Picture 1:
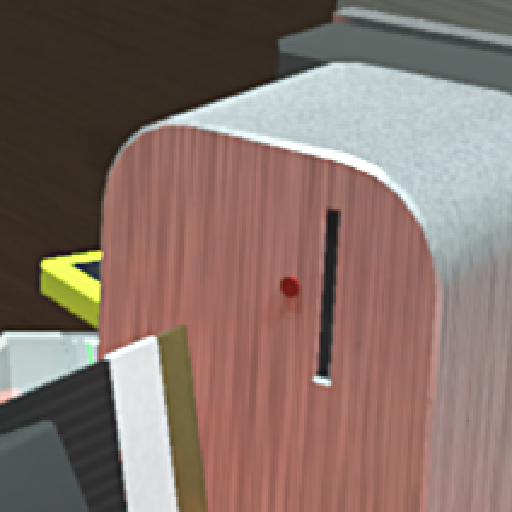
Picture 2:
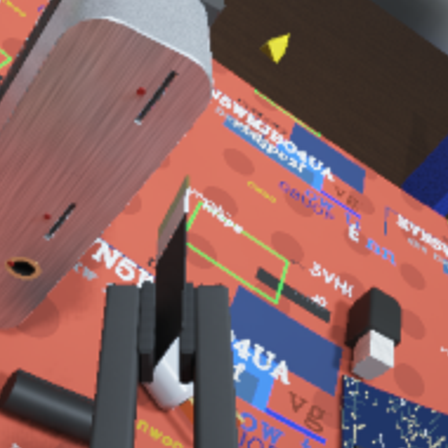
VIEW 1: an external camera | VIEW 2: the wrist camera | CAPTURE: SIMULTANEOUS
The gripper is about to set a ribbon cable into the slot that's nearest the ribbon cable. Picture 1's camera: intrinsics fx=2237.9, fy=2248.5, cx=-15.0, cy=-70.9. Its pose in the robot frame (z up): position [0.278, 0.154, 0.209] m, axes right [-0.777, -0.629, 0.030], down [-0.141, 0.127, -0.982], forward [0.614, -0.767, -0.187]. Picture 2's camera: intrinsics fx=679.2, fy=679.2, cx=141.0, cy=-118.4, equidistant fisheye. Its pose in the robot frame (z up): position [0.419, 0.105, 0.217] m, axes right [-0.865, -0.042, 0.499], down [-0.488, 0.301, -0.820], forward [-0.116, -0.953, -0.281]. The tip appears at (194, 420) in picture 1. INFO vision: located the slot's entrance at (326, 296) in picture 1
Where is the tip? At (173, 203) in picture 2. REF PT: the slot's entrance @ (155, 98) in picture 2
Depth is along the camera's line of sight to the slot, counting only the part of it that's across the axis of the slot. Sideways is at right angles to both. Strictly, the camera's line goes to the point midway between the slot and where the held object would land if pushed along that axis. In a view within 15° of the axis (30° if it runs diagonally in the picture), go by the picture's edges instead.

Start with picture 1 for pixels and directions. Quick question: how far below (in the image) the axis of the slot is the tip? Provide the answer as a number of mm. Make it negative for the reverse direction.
4

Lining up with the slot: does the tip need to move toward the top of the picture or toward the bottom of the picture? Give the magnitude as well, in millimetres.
4 mm up

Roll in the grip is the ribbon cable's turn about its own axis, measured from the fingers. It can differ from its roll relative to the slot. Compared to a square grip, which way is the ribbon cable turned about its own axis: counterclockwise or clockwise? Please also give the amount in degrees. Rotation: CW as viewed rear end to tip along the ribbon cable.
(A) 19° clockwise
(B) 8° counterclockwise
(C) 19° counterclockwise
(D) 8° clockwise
A

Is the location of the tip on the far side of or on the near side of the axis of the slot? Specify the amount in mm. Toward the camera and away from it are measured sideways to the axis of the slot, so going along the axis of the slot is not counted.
4 mm to the near side

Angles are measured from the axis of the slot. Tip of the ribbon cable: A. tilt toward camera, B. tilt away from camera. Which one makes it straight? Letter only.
B

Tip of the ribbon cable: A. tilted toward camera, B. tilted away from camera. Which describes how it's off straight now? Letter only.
A

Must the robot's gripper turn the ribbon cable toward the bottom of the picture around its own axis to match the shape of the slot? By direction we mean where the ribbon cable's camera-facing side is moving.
yes

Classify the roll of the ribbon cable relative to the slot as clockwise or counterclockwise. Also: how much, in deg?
11° counterclockwise
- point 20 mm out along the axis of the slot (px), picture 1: (206, 355)
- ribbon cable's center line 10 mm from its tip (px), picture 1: (118, 457)
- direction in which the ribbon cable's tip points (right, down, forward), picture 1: [0.66, -0.12, 0.74]
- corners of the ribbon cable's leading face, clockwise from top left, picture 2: (186, 174), (189, 175), (161, 229), (158, 228)
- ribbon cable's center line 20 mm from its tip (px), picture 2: (169, 280)
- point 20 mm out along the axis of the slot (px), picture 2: (153, 155)
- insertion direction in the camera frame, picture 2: [0.04, -0.30, 0.95]
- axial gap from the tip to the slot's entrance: 30 mm
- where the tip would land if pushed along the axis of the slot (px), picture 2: (173, 111)
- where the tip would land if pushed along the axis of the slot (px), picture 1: (378, 323)
